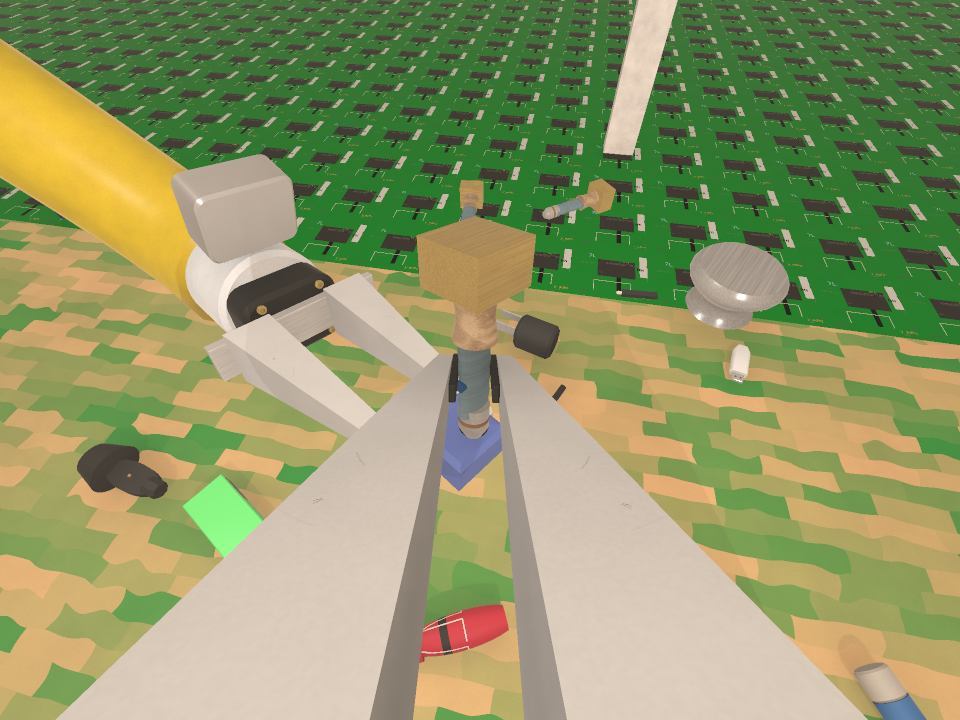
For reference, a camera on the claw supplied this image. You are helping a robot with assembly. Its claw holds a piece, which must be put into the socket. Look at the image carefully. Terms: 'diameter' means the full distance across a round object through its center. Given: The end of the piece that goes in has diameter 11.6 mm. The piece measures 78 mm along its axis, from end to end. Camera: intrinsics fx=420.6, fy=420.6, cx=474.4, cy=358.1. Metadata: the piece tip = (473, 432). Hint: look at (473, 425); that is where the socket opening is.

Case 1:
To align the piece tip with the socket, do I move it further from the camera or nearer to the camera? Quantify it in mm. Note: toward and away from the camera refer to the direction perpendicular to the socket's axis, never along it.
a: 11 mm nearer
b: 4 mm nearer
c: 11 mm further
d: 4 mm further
d
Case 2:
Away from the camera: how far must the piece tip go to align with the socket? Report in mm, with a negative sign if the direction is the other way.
4
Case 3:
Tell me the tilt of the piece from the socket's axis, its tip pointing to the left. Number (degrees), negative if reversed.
-4
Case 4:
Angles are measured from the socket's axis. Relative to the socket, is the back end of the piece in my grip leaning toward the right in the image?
No
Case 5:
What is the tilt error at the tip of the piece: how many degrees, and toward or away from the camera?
10° toward the camera
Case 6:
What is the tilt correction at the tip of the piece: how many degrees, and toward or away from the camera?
10° away from the camera
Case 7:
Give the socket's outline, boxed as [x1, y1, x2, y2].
[458, 413, 488, 437]
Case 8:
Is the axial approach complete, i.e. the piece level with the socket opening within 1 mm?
yes
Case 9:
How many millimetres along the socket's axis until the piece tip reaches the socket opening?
1 mm
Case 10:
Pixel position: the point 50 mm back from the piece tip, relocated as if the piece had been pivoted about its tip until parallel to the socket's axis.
(485, 338)
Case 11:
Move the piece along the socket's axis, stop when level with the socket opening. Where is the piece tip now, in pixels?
(473, 433)
